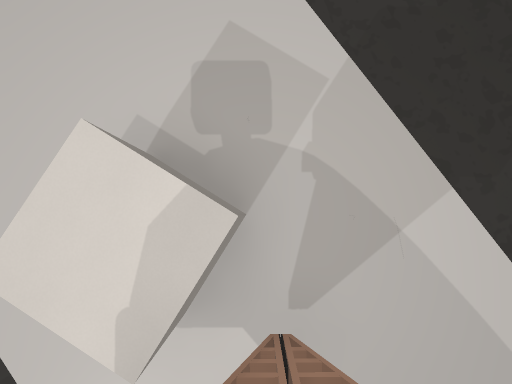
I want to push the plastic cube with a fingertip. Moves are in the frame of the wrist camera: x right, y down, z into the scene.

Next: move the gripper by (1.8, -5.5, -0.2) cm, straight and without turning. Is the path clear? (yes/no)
yes

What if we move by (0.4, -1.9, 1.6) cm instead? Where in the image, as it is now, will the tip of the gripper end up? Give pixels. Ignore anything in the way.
(285, 293)
